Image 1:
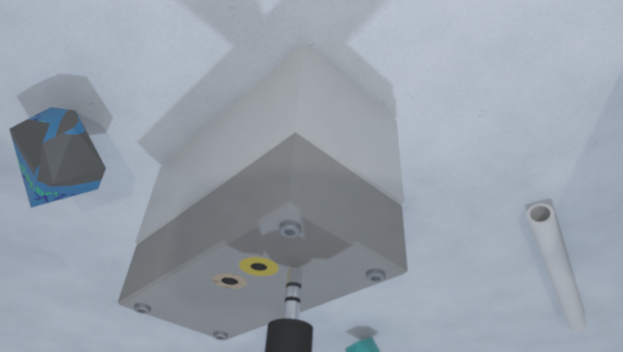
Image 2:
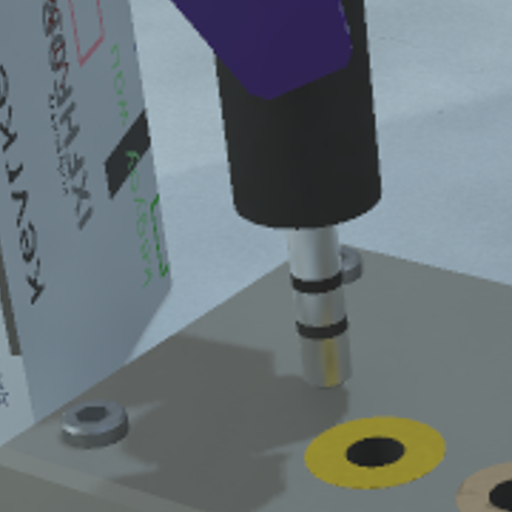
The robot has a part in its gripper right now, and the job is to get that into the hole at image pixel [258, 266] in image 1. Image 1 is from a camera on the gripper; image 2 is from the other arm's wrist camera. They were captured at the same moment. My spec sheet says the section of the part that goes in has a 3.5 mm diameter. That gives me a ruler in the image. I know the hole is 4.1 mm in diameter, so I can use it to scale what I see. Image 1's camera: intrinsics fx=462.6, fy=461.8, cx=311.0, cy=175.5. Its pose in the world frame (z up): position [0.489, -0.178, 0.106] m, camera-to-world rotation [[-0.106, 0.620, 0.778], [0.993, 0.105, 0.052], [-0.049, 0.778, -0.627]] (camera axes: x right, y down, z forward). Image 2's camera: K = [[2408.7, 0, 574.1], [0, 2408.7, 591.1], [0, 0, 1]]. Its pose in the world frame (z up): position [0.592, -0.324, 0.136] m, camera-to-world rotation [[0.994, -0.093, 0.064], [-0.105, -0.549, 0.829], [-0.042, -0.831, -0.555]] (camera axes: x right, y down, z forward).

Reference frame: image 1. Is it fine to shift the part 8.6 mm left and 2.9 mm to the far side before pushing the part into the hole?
Yes. It's already straight, so go ahead.
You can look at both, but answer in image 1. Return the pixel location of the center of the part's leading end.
(295, 268)
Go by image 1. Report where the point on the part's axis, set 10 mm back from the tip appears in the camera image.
(291, 309)
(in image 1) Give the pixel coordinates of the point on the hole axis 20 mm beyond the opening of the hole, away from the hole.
(247, 350)
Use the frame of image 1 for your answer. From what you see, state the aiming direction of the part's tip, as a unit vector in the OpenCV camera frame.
[0.05, -0.78, 0.63]
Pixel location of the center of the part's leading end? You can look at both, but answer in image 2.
(328, 380)
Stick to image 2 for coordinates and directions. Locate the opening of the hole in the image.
(375, 452)
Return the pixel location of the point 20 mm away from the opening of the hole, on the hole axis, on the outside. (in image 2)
(347, 178)
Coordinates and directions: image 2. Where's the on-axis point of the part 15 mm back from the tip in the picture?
(306, 183)
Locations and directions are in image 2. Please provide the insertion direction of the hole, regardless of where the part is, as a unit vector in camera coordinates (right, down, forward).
[0.04, 0.83, 0.56]
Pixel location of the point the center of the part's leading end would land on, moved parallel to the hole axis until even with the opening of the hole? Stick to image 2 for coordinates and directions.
(330, 394)
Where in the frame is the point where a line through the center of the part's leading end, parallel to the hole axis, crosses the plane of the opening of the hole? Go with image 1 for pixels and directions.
(295, 264)
